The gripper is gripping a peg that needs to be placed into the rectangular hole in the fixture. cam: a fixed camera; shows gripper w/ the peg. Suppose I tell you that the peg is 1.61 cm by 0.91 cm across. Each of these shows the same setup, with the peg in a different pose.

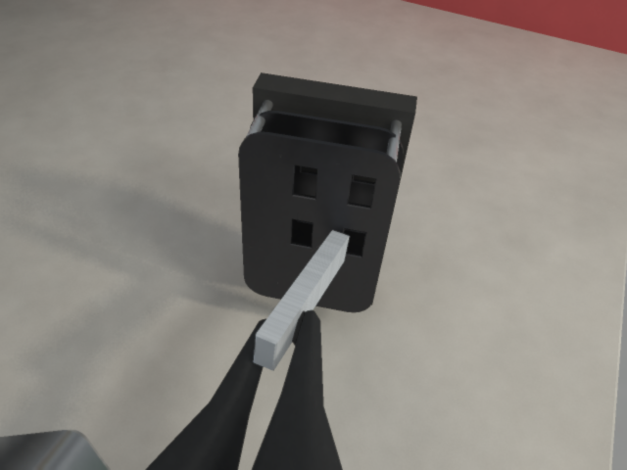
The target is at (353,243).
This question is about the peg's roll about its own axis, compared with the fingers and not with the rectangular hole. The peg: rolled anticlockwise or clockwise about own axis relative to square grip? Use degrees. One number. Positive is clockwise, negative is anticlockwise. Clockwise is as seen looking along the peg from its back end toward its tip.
32.5

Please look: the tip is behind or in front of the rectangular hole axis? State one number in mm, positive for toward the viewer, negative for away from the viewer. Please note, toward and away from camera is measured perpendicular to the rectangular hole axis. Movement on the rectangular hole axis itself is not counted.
-0.9

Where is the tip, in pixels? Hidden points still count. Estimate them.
(338,245)

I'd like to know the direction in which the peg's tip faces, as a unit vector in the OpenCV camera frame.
[0.38, -0.49, 0.78]

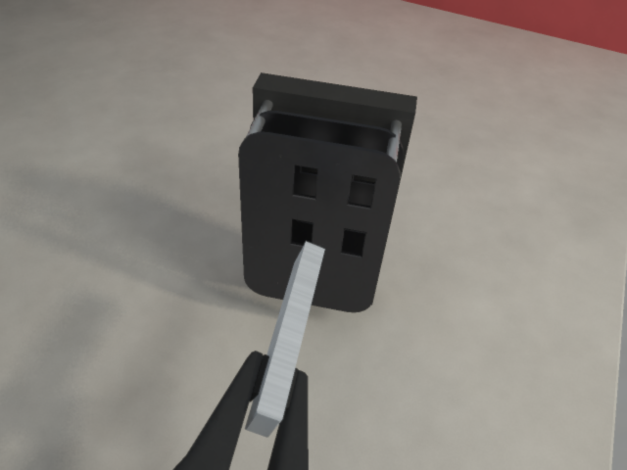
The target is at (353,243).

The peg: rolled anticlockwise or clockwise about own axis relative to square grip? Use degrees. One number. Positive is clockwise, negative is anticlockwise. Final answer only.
-6.3

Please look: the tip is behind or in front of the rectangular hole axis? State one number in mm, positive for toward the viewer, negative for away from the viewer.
14.8

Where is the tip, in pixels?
(309,255)

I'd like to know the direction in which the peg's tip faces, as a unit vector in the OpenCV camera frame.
[0.19, -0.68, 0.71]

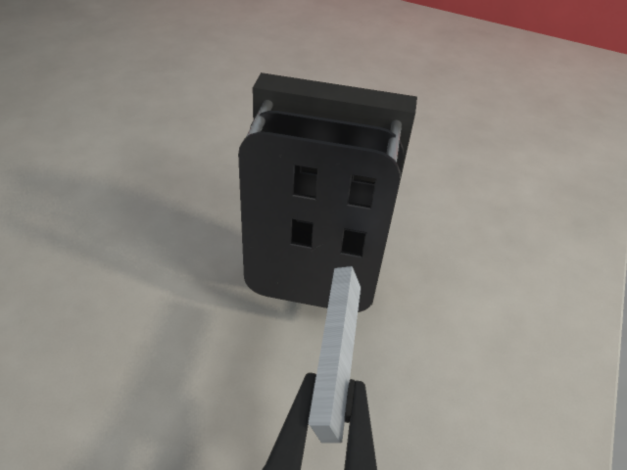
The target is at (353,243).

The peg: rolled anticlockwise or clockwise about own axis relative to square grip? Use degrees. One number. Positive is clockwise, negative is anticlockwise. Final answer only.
-22.1

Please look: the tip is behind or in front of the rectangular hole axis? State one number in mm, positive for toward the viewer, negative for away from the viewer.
-10.5

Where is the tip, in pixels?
(347,277)

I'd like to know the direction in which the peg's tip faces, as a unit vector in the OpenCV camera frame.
[0.15, -0.70, 0.70]

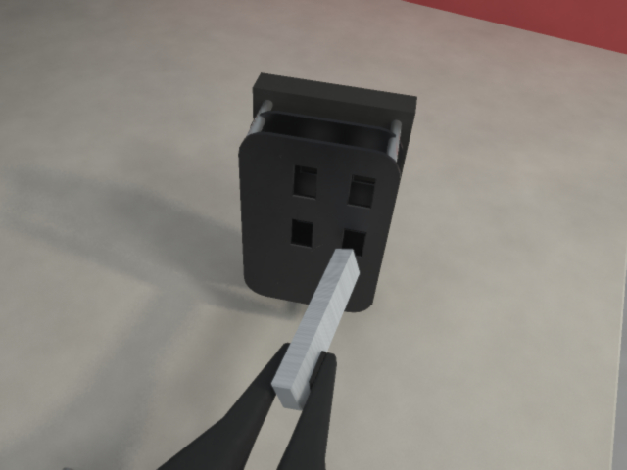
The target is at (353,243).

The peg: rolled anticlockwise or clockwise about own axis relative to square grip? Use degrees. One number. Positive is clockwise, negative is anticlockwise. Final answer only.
-11.2

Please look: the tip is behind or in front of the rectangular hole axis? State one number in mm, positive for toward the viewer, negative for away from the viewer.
-5.8

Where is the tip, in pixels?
(348,260)

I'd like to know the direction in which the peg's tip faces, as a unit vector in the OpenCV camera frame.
[0.34, -0.64, 0.69]

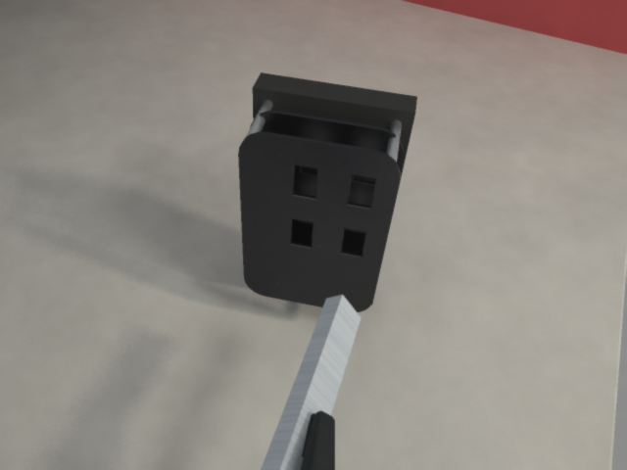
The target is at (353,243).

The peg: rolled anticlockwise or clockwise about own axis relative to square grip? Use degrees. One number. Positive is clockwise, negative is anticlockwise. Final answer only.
19.3

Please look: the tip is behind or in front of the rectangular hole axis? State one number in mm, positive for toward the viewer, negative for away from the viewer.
-1.2

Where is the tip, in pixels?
(344,307)

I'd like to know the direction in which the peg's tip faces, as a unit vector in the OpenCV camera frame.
[0.30, -0.65, 0.70]

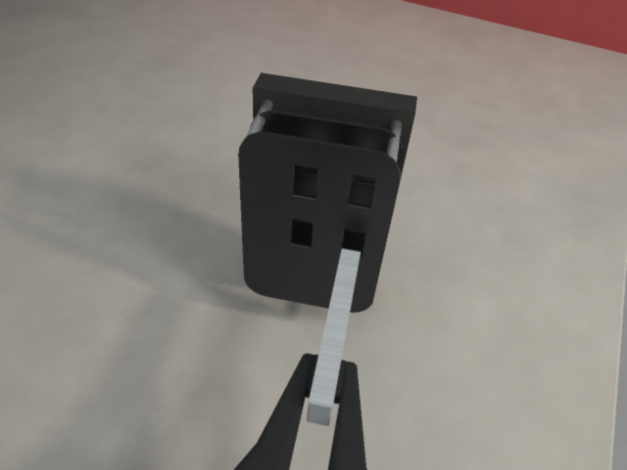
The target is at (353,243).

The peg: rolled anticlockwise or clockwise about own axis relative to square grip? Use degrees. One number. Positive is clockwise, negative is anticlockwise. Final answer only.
0.0

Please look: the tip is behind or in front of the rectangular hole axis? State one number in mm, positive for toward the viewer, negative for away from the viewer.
0.0

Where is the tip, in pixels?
(349,260)

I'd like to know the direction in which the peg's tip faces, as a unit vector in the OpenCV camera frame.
[0.19, -0.68, 0.71]

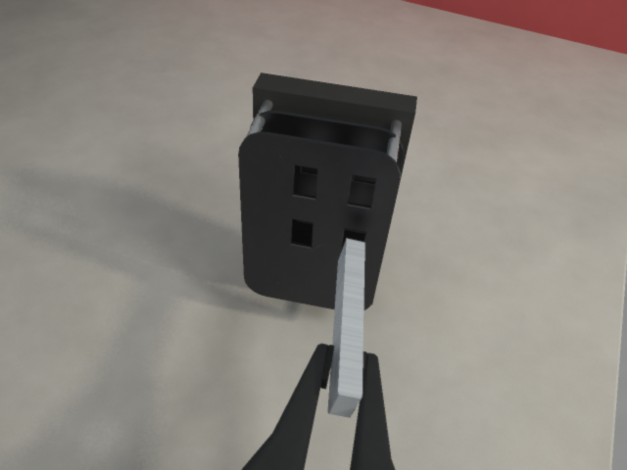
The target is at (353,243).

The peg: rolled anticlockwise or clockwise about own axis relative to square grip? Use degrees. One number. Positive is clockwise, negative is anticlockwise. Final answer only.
8.8

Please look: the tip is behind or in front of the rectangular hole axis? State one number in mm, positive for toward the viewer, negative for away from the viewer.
6.0

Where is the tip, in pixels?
(351,251)

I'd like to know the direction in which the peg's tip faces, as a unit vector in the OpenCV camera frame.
[0.08, -0.68, 0.73]

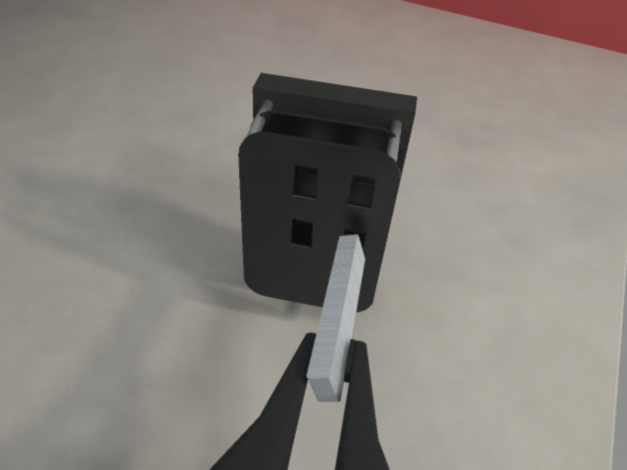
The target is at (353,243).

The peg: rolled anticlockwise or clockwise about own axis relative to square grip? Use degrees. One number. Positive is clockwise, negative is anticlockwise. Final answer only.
-17.9

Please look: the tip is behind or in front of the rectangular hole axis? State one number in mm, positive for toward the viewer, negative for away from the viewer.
5.1

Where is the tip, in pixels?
(352,247)

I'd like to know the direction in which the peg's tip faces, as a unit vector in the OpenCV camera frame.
[0.19, -0.63, 0.75]
